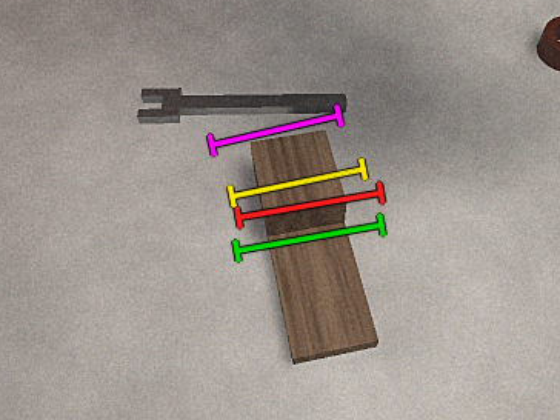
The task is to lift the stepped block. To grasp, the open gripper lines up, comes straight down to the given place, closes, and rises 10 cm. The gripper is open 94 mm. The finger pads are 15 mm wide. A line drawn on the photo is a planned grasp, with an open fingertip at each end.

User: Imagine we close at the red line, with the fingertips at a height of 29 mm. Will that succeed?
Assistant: Yes.
